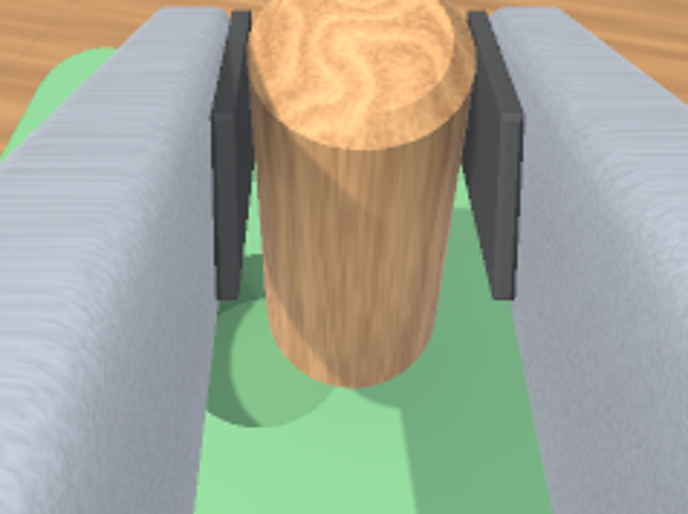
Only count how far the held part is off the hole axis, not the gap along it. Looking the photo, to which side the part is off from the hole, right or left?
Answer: Right
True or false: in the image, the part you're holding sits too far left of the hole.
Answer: False
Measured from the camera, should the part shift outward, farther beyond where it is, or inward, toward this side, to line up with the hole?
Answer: Outward
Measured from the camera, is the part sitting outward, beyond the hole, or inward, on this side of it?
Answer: Inward
